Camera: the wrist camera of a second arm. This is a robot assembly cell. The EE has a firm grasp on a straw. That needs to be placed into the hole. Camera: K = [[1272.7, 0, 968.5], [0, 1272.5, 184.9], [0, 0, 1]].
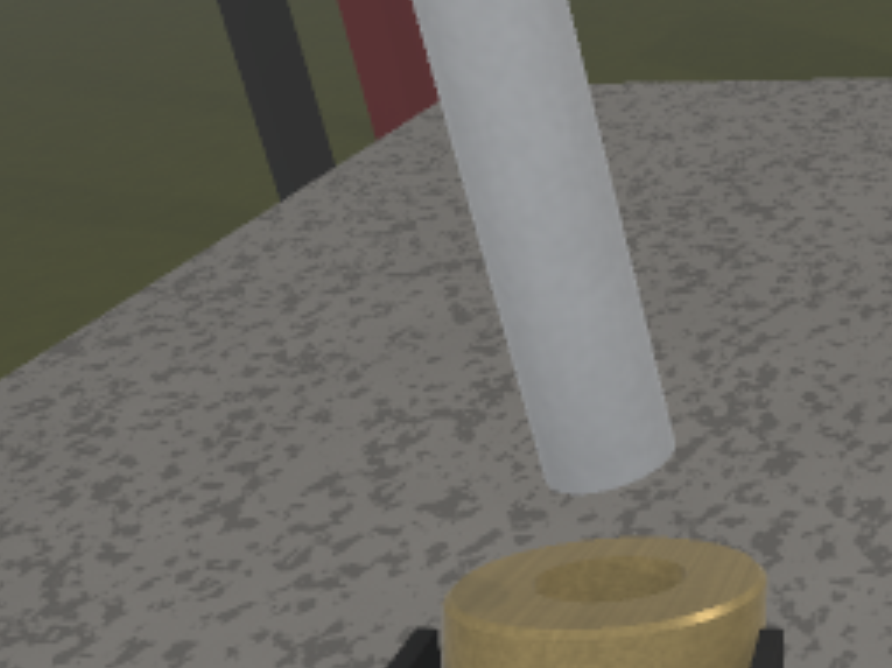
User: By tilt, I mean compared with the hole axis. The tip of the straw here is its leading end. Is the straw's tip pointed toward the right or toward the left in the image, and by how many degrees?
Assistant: Toward the right, 13°
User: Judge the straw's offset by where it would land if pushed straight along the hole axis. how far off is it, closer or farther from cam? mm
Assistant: closer, 1 mm
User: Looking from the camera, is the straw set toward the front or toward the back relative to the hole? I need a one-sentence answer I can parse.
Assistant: It is set toward the front.
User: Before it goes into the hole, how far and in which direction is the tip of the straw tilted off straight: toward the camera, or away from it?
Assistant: 13° away from the camera
